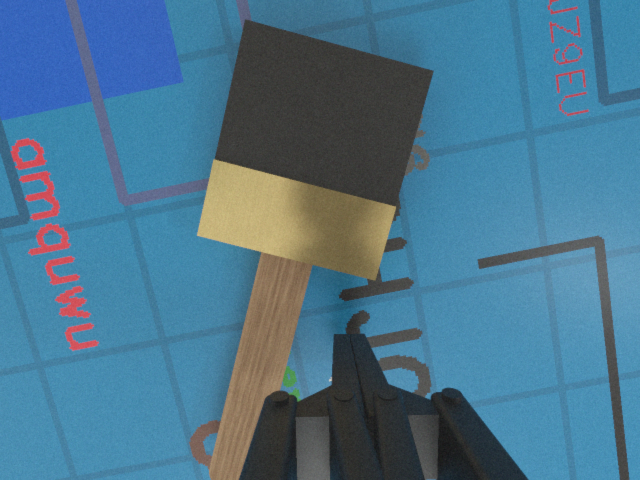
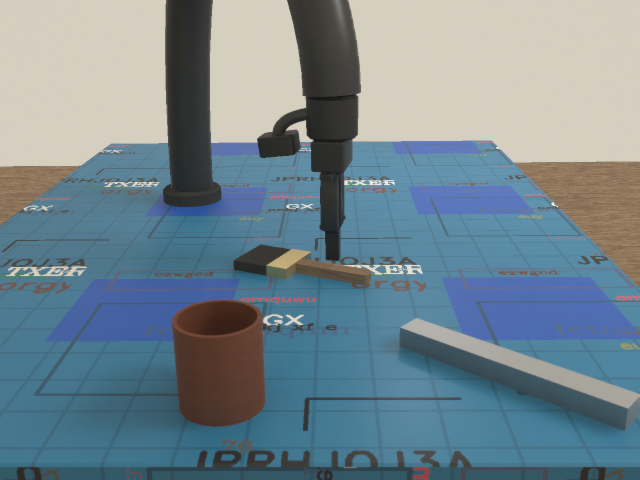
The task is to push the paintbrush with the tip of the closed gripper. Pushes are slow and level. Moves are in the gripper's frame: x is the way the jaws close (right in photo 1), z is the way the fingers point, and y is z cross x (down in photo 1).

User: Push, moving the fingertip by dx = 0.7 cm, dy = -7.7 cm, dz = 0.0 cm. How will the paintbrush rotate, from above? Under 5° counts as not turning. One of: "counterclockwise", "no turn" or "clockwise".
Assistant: counterclockwise

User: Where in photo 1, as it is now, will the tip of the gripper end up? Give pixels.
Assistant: [370, 136]

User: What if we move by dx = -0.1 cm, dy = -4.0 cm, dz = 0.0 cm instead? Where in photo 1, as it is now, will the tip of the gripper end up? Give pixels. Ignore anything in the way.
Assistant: [345, 244]
